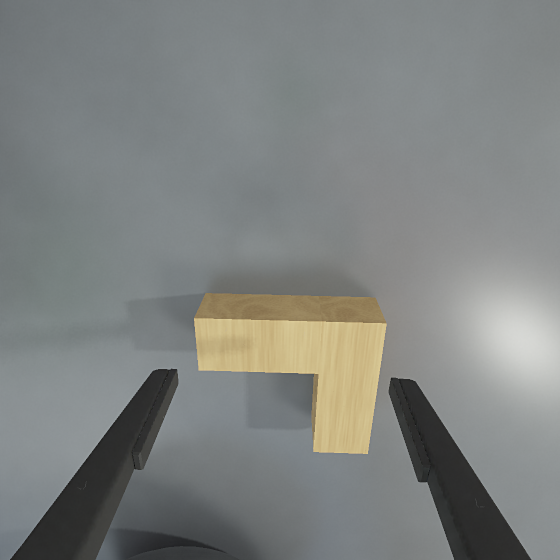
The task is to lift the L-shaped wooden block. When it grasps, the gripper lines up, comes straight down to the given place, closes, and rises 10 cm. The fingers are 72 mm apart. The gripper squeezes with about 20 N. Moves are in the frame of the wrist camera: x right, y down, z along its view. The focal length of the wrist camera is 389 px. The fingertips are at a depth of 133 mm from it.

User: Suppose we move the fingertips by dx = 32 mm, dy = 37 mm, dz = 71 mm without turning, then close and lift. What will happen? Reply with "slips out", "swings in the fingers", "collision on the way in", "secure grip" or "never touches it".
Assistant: secure grip

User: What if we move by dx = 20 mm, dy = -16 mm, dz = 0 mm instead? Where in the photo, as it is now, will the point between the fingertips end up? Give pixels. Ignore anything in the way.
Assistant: (341, 332)

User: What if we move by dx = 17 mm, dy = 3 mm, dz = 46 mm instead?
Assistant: (319, 360)

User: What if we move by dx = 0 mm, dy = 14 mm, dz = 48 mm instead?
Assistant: (282, 383)

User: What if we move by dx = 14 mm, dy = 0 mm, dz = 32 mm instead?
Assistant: (314, 360)

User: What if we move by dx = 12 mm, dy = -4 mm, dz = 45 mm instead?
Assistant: (309, 346)

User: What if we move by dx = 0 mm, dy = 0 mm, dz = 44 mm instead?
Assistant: (282, 355)
